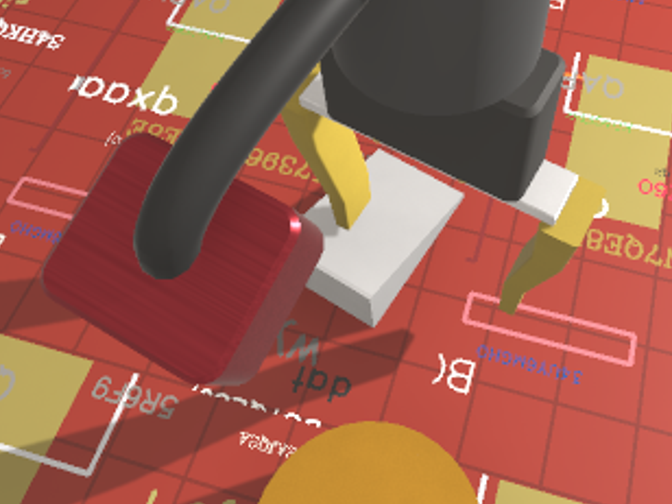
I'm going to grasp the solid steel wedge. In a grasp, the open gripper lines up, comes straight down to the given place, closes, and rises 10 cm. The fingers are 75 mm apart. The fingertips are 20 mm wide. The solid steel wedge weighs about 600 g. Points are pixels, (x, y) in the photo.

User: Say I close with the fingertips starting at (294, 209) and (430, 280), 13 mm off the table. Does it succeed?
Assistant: Yes
